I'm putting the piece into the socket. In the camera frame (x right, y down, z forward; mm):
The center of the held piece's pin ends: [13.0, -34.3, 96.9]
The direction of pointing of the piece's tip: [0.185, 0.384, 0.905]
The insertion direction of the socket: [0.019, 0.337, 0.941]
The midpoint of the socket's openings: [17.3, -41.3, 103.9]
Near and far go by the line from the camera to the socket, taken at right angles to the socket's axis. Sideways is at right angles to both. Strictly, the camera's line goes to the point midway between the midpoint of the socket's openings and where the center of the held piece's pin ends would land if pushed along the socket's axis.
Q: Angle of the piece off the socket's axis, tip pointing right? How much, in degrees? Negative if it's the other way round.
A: 10

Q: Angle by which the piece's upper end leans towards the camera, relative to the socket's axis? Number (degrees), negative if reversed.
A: -1

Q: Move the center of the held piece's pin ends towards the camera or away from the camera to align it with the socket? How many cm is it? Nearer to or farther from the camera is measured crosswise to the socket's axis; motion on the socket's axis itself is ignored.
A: 0.96 cm away

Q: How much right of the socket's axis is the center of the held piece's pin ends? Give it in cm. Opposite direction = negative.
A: -0.25
